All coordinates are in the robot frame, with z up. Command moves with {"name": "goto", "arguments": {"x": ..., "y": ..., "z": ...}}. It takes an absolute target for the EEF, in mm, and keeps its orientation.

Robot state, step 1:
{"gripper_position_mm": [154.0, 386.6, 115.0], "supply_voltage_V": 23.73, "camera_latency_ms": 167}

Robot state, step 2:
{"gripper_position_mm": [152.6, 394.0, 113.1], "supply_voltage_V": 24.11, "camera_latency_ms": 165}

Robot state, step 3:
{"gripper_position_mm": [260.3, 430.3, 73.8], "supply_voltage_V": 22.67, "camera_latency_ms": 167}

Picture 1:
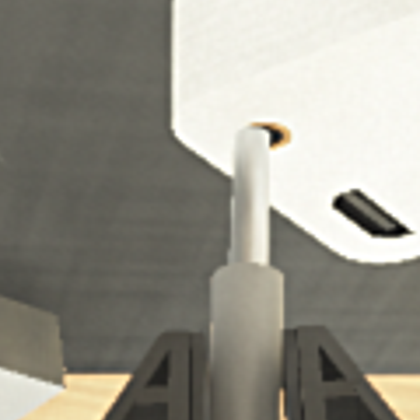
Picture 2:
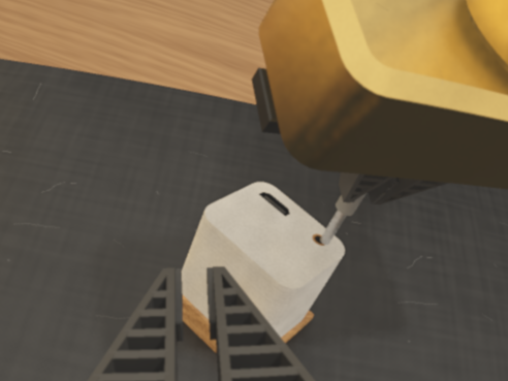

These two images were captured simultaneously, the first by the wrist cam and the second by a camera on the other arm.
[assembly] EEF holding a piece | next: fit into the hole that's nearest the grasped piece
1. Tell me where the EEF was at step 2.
[152.6, 394.0, 113.1]
